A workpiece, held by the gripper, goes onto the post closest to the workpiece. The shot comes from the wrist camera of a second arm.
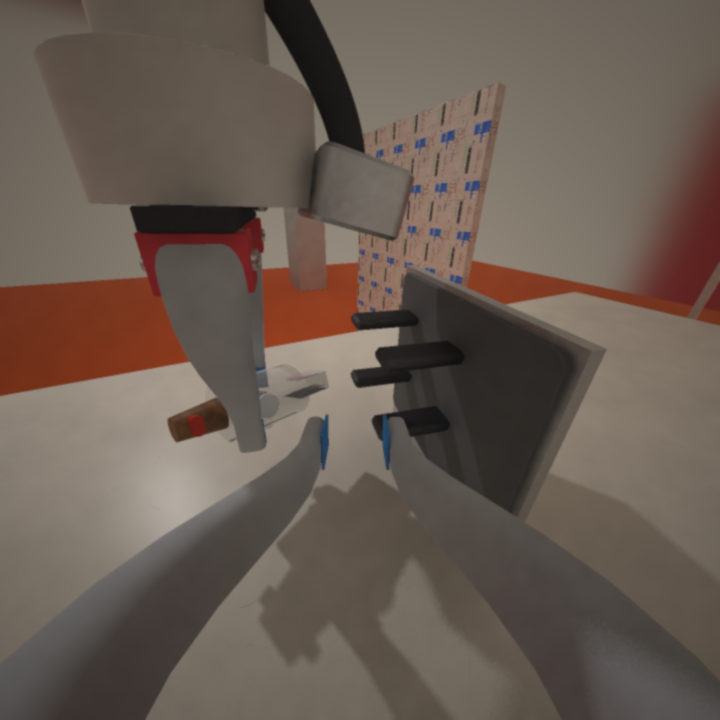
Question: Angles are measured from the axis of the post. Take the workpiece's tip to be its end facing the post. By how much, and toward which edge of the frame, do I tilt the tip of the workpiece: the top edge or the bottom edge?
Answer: 11° toward the bottom edge

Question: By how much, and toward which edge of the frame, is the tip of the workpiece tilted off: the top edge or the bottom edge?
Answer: 11° toward the top edge

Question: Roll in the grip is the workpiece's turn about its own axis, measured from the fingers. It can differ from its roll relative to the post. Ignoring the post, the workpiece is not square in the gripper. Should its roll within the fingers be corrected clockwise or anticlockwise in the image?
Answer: Clockwise

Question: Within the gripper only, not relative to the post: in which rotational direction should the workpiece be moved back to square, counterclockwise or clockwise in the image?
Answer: Clockwise

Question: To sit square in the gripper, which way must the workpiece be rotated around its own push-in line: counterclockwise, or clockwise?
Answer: It must be rotated clockwise, by 25 degrees.

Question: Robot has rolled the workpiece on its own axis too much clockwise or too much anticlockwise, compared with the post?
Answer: anticlockwise

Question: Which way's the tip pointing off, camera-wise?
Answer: Away from the camera.

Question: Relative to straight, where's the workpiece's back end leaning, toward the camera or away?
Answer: It's leaning toward the camera.

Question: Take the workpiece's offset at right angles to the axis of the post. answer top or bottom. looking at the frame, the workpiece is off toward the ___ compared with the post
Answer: top

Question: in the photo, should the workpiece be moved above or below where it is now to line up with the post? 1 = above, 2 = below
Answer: 2

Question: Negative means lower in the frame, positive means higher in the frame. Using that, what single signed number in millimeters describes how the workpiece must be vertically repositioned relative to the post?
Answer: -3.1 mm
